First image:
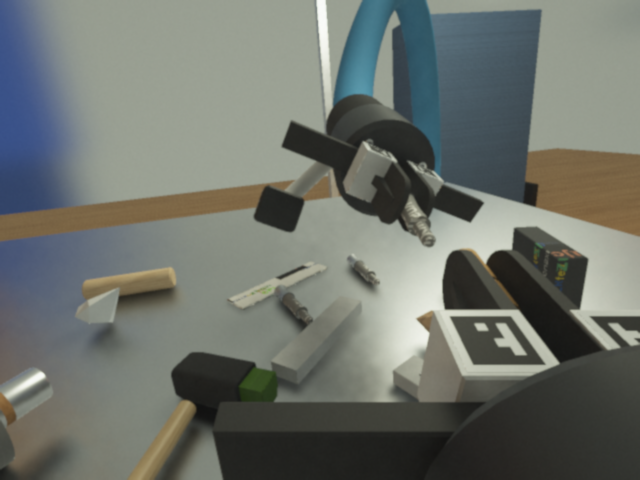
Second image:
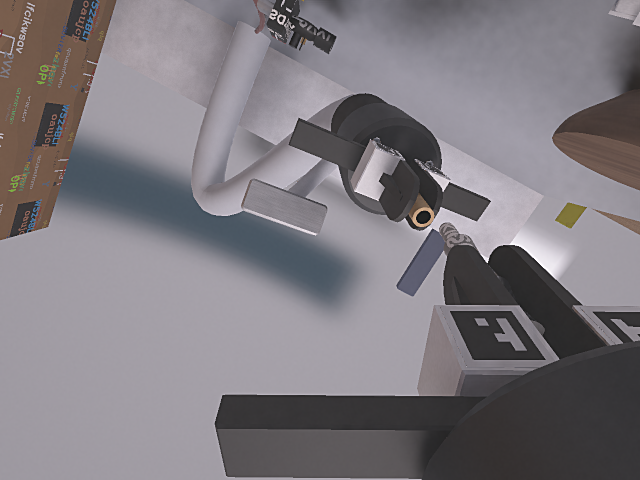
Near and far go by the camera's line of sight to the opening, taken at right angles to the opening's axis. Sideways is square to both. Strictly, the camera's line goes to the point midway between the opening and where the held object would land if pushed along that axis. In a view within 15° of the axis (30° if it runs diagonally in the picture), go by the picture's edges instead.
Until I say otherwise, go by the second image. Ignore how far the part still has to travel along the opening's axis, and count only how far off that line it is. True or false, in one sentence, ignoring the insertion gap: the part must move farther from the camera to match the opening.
True, it must move farther from the camera.
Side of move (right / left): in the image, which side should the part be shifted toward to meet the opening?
Left
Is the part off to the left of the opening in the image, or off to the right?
It's off to the right.
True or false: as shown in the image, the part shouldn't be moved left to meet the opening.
False
